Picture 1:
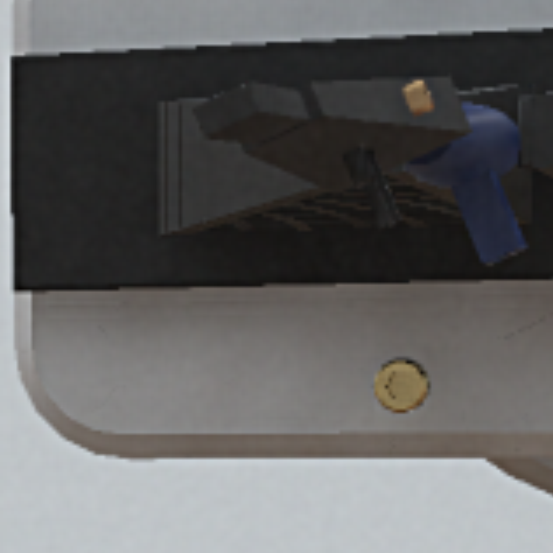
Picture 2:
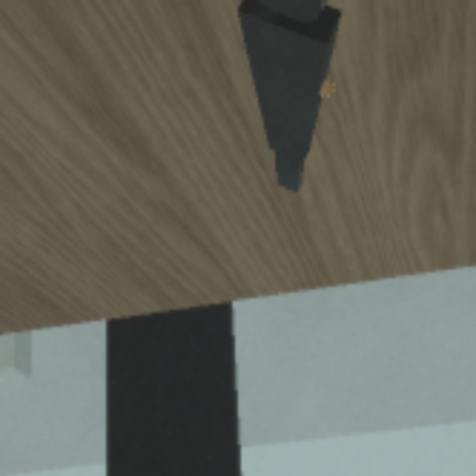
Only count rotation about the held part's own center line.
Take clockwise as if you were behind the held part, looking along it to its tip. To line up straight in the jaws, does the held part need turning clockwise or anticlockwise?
Anticlockwise
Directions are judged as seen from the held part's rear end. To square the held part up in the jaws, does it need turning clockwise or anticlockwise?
Anticlockwise
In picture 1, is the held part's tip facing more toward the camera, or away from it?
Toward
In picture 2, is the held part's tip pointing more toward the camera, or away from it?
Away
